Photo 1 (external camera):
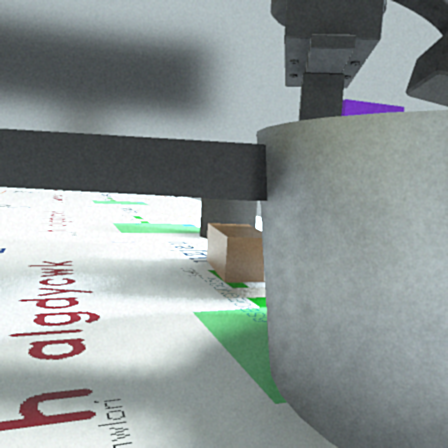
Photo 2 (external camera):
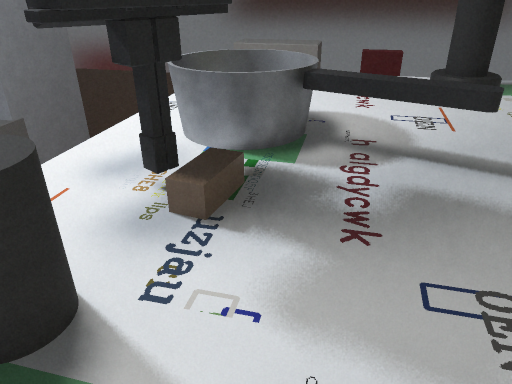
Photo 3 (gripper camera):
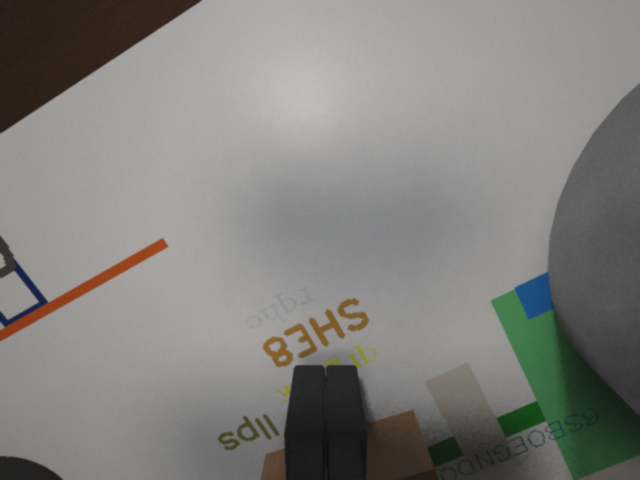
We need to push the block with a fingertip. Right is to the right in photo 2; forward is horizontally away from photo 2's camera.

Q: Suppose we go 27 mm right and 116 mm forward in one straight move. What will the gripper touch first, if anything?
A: The pan
